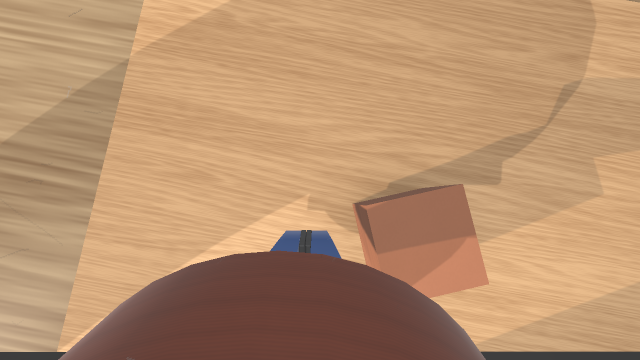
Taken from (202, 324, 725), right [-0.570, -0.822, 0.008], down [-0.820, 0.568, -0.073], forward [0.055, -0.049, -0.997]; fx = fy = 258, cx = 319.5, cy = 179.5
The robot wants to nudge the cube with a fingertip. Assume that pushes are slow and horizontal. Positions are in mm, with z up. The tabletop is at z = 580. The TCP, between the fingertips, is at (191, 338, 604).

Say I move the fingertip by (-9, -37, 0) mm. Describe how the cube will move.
It slides, and turns clockwise by about 25° (seen from above).
